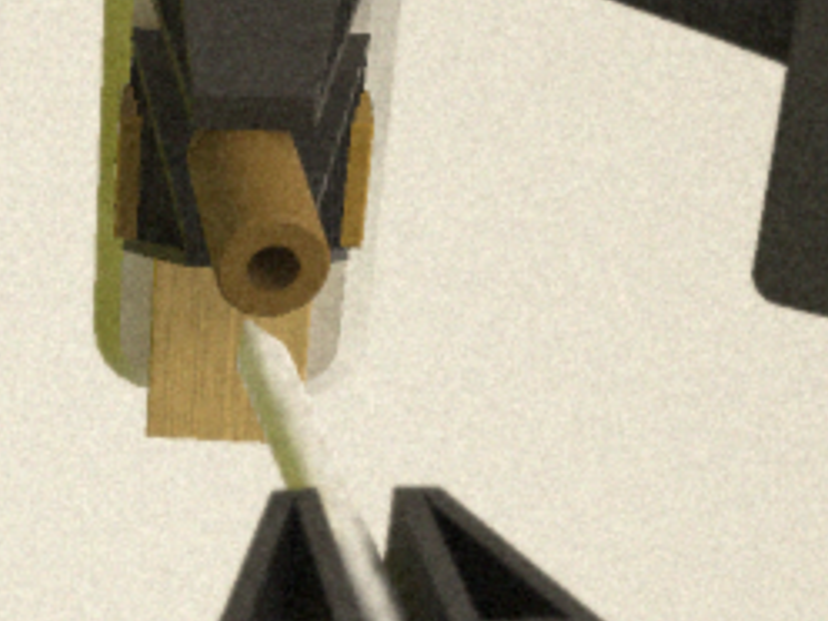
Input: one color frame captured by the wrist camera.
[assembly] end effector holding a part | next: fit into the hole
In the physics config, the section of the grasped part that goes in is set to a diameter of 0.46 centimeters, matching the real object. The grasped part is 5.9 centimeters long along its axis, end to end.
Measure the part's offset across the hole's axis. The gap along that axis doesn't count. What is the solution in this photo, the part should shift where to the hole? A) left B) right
B
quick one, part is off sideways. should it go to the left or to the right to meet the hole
to the right
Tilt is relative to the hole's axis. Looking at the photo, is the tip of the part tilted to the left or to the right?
To the left.
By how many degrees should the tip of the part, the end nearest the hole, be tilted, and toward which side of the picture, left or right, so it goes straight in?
4° to the right
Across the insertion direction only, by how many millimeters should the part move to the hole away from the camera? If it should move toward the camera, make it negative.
+1.7 mm
